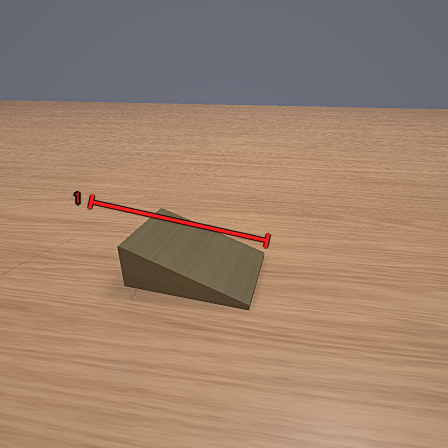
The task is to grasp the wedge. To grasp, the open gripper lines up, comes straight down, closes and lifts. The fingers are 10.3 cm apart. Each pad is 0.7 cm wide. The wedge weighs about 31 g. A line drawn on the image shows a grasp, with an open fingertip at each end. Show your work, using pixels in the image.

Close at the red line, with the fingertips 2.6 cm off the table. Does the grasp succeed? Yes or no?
Open fingertips: (91, 201) and (267, 240)
Way in: clear.
Between the pads: nothing. They close 0.4 cm short of it.
Answer: No
